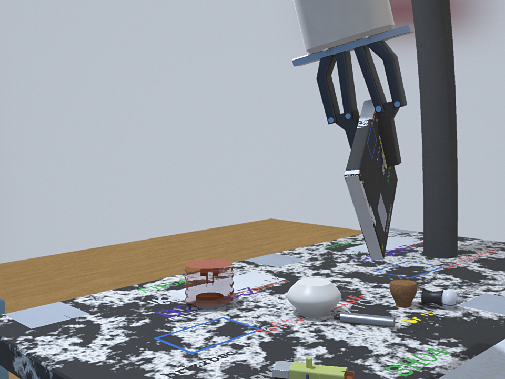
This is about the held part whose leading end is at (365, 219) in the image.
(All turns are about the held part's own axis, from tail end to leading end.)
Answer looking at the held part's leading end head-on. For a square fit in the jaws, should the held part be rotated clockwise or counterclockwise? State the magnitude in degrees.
6.8 deg counterclockwise
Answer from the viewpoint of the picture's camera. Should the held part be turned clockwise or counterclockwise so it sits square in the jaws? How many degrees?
6.8 deg counterclockwise
